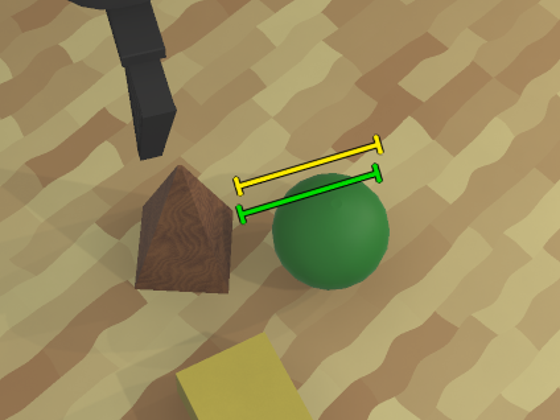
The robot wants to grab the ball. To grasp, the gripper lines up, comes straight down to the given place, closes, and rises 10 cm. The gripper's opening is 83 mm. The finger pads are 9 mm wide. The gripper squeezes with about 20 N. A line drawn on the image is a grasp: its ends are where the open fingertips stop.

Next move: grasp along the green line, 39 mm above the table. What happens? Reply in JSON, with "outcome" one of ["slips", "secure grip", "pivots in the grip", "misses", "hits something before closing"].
{"outcome": "slips"}
